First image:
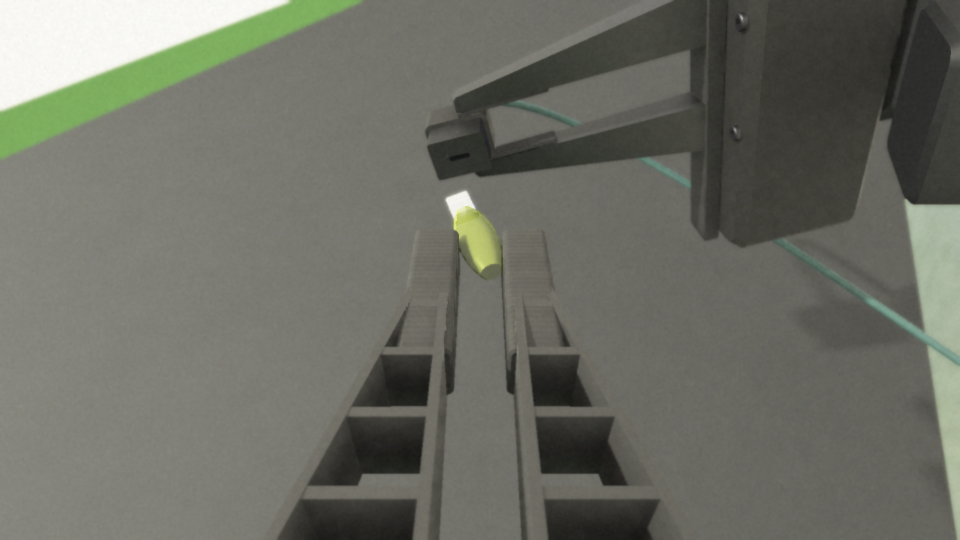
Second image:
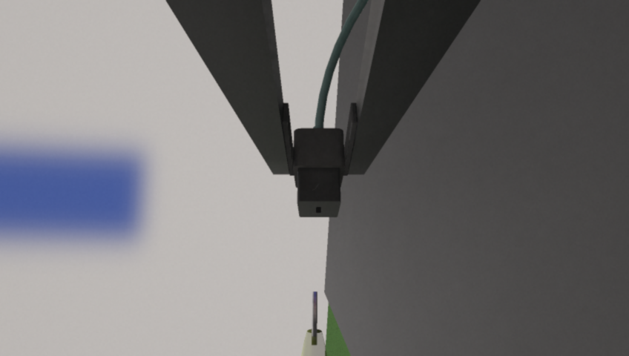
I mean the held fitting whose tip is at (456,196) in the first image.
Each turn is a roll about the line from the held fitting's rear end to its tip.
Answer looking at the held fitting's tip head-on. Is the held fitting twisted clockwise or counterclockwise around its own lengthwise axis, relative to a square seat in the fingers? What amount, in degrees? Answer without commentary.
15.6° clockwise
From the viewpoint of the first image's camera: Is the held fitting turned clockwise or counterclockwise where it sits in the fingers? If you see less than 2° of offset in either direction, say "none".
Counterclockwise
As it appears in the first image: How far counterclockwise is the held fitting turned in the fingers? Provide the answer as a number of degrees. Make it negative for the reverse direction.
15.6
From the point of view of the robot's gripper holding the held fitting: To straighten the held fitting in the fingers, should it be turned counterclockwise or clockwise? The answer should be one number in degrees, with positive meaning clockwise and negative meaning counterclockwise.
15.6
